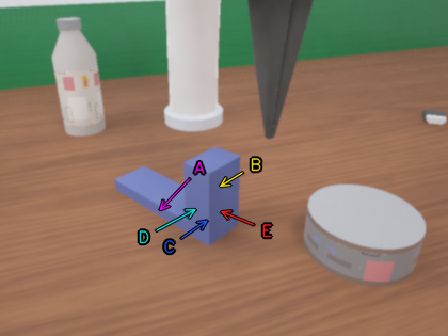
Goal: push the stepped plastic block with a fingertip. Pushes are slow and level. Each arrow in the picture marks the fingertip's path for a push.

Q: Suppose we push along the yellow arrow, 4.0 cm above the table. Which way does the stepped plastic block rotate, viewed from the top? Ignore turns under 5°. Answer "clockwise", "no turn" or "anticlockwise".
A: clockwise

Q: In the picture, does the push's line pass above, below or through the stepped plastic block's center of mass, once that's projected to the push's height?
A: Below it

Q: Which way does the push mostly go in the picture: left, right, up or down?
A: left

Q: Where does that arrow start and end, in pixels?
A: From (242, 172) to (220, 185)
